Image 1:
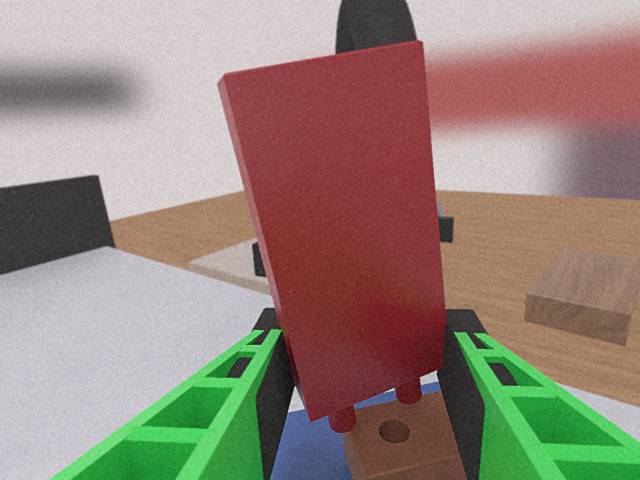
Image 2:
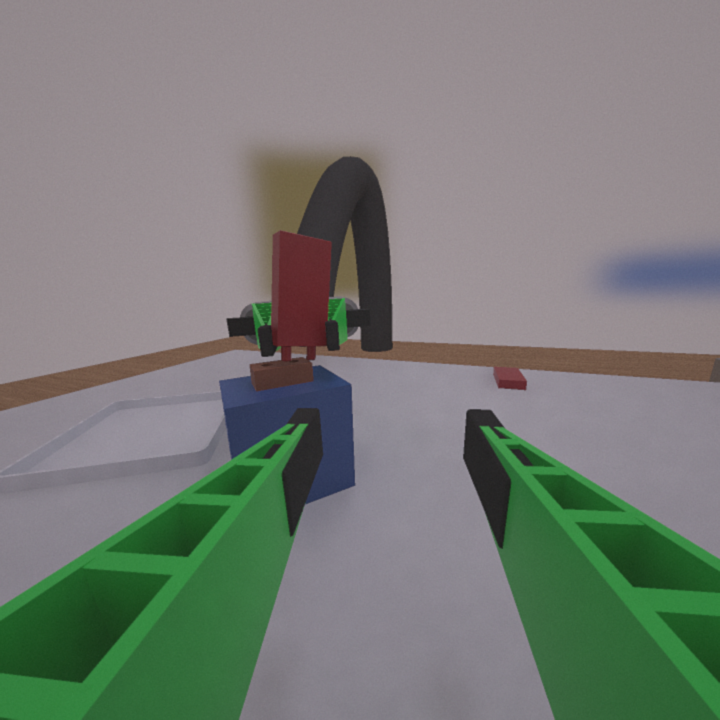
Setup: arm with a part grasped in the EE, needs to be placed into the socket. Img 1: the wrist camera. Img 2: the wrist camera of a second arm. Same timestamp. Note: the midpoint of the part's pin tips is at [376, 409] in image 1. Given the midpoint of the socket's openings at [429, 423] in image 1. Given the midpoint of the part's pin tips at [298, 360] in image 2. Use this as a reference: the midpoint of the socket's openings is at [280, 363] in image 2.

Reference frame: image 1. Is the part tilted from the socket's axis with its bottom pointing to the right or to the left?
right
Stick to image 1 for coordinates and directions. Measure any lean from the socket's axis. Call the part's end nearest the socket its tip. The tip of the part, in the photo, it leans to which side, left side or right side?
right
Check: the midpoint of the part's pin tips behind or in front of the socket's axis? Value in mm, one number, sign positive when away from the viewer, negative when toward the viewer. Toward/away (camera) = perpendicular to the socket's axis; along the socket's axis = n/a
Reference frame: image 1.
1.2
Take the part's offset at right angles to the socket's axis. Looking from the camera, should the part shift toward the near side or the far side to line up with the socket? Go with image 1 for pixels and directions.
Near side
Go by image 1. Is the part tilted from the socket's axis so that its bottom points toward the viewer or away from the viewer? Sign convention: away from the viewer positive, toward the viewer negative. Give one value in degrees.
5
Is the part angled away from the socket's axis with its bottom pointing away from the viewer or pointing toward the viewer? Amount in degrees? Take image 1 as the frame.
away, 5°
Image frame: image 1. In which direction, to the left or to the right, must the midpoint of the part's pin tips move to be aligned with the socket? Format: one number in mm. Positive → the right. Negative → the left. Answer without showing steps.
11.8
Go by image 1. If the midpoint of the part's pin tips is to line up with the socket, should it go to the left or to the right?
right
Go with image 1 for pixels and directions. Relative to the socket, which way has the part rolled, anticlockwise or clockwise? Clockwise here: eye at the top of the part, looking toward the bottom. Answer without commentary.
anticlockwise
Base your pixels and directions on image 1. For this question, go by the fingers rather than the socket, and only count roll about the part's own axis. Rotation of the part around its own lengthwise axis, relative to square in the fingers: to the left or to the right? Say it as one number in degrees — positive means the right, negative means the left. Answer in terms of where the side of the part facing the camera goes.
24
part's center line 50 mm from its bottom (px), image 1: [341, 204]
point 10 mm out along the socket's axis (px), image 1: [430, 385]
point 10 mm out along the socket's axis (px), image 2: [279, 347]
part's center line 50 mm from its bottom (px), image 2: [301, 280]
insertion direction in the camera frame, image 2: [0.03, 0.97, 0.24]
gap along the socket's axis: 1.5 mm
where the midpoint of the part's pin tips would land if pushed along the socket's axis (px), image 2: [299, 362]
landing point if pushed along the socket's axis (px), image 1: [377, 415]
